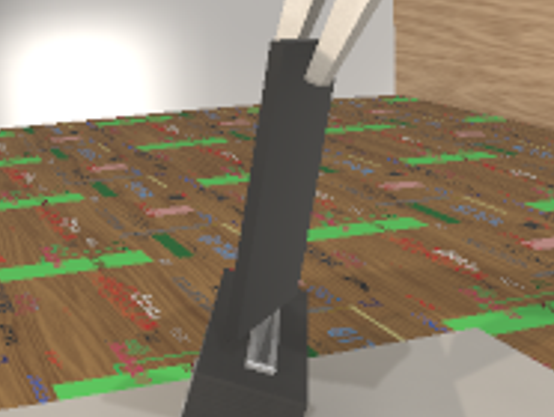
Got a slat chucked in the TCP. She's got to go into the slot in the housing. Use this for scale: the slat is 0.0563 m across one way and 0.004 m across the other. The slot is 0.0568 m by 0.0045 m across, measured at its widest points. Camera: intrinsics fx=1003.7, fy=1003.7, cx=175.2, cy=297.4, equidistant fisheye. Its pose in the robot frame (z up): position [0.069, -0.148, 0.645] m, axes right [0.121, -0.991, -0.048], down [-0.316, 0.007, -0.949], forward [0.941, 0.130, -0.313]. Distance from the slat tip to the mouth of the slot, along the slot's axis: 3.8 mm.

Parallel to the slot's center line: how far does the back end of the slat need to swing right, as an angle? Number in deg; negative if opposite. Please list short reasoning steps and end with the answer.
Tip at (263, 315)
50 mm back along its center line: (289, 159)
If it were straight, that would be at (309, 164)
The difference has a component of 20.2 px left
At about 3.35 px/mm, that's 20.2 / 3.35 = 6.0 mm
Its back end leans asin(6.0 / 50) = 7° that way, so its tip points right
Answer: 7
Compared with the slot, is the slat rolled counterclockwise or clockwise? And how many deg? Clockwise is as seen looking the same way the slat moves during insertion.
18 degrees clockwise
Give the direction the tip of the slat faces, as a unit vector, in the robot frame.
[0.00, 0.18, -0.98]
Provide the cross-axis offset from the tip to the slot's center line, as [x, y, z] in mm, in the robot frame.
[-0.1, -1.9, -0.6]
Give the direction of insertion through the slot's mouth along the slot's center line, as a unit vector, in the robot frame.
[0.00, 0.30, -0.95]
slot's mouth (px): (265, 328)
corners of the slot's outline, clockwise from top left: (263, 297), (275, 301), (269, 364), (254, 360)
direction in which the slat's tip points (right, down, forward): [-0.13, 0.94, 0.33]
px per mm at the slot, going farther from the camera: 1.1
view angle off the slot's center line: 70 degrees
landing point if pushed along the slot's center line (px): (259, 326)
